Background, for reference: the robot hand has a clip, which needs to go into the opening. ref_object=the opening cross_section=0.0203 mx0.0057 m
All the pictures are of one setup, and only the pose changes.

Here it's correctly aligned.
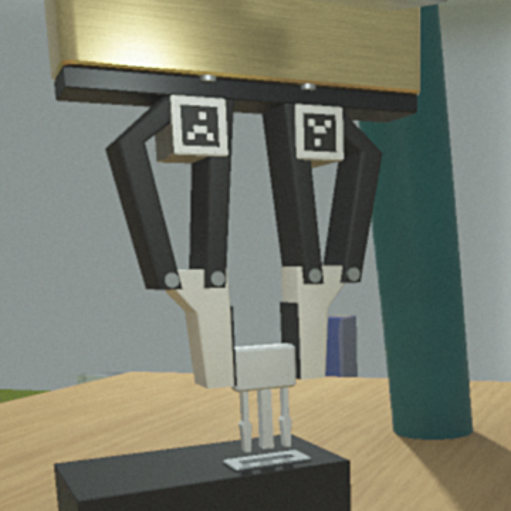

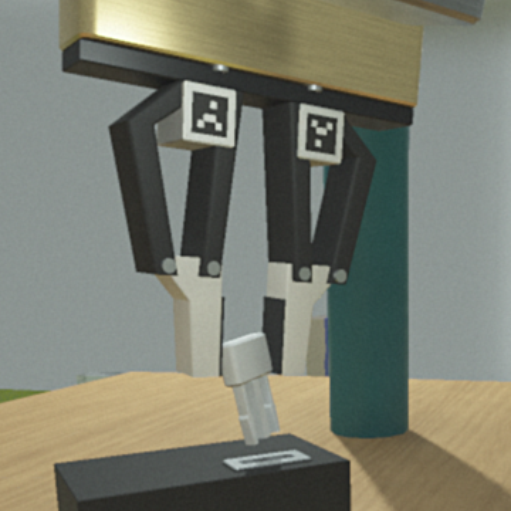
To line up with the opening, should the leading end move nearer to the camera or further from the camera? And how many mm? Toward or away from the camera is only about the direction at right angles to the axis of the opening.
2.6 mm nearer
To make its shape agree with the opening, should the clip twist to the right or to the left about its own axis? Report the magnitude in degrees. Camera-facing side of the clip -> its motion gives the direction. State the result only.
36° left
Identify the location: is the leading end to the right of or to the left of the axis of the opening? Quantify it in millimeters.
0.9 mm left
